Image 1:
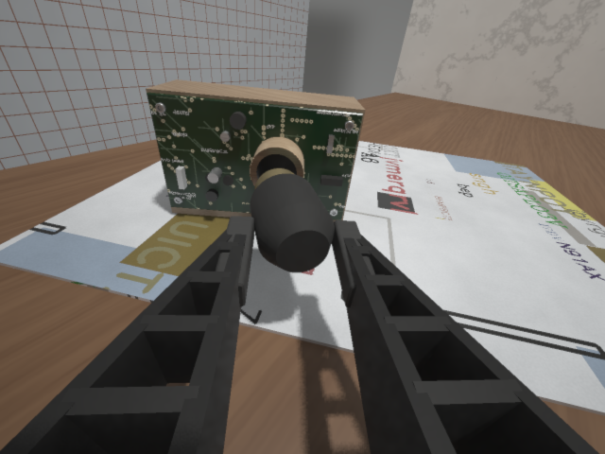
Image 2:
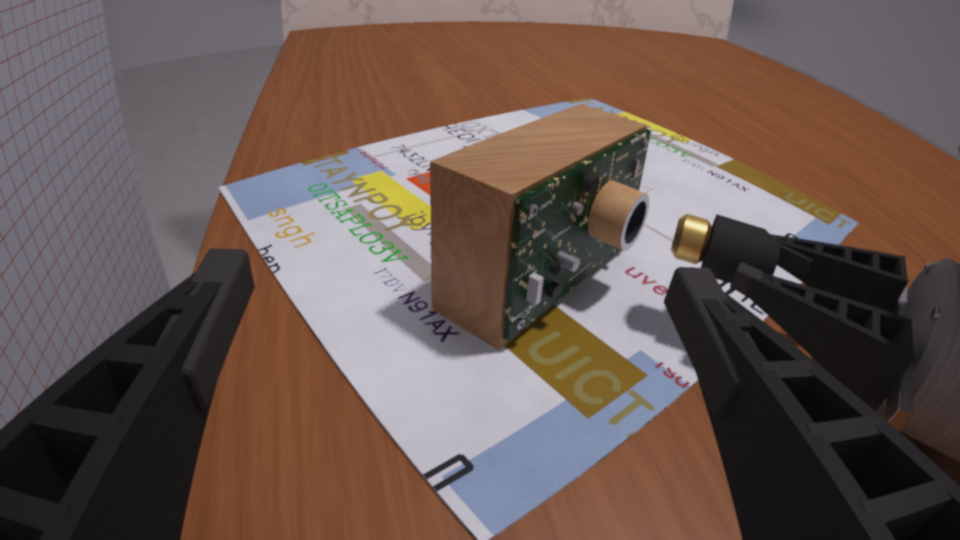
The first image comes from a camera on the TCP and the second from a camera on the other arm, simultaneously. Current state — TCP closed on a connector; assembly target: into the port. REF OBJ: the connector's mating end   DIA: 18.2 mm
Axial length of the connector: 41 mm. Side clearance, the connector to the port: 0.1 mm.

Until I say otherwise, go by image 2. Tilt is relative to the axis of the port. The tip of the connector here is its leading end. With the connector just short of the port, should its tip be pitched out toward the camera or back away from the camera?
Back away from the camera

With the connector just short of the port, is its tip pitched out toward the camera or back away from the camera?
Out toward the camera

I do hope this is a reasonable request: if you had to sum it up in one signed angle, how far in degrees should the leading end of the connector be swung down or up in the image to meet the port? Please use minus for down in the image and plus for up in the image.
+7°

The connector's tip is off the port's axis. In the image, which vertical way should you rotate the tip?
Up

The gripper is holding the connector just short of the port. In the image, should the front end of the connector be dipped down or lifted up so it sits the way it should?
up

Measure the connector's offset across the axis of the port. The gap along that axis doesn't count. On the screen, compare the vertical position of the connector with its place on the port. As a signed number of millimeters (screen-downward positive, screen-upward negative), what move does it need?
+1.9 mm
